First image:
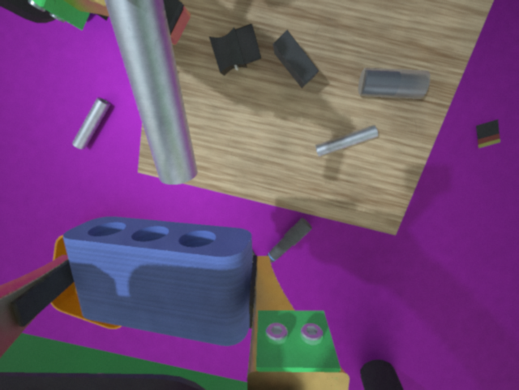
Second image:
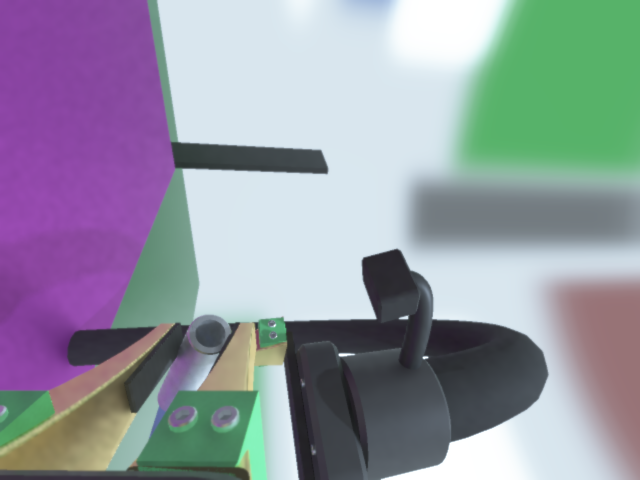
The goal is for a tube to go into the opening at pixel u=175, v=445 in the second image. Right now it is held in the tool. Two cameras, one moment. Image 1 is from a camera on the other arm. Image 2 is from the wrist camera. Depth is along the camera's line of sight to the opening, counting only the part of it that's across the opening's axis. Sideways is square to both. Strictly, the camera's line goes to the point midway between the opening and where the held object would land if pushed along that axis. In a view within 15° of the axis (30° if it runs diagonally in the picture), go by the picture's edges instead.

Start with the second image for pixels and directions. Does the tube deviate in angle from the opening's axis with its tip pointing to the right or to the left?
left
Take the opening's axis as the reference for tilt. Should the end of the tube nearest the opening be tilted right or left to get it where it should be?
right
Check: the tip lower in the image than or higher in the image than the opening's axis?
higher
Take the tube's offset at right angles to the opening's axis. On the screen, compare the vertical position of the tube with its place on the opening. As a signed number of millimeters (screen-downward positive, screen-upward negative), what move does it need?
+15.8 mm
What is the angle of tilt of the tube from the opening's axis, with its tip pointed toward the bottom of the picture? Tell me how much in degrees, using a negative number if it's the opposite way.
2
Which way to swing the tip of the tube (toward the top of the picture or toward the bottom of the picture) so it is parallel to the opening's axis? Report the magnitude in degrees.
up, 2°
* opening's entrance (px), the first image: (150, 233)
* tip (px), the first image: (178, 174)
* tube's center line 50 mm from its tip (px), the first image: (140, 21)
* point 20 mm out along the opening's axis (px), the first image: (144, 188)
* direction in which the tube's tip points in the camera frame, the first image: [0.04, 0.81, 0.58]
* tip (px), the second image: (174, 395)
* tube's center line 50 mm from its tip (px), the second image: (198, 354)
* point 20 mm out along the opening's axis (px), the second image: (168, 436)
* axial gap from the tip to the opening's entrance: 26.7 mm
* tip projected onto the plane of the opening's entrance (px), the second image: (182, 411)
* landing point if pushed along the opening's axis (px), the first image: (184, 236)
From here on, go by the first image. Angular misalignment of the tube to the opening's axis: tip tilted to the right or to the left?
right
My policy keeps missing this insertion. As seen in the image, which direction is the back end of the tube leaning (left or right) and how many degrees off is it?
Left, 8 degrees
